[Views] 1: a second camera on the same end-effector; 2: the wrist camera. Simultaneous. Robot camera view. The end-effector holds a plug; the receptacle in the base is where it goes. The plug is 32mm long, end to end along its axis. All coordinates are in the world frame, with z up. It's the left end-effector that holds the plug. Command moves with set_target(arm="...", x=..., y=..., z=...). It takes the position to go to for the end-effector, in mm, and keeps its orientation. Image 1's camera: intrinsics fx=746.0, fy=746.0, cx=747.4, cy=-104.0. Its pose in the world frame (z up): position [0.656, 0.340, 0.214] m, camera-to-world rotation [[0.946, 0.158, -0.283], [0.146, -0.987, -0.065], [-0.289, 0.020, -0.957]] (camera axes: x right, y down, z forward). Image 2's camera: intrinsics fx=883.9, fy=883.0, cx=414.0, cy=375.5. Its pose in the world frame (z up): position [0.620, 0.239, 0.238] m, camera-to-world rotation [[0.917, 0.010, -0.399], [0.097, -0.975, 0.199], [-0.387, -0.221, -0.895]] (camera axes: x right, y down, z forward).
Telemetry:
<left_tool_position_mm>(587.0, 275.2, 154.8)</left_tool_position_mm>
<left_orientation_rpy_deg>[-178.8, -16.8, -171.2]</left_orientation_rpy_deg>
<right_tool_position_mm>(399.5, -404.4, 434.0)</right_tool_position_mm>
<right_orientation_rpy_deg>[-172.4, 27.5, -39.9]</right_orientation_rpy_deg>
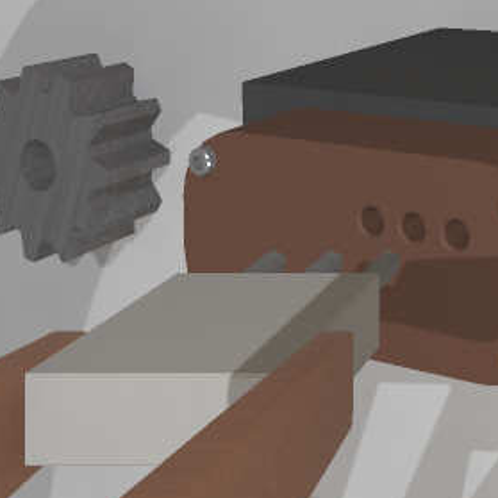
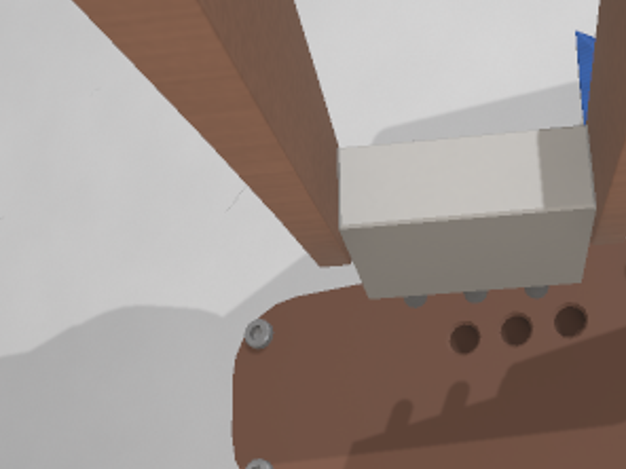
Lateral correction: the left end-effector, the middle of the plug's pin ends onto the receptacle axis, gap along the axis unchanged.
set_target(arm="left", x=588.3, y=273.9, z=154.8)

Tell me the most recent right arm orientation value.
[-172.4, 27.5, -39.9]

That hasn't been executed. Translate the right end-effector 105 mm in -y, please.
set_target(arm="right", x=399.5, y=-509.4, z=434.0)
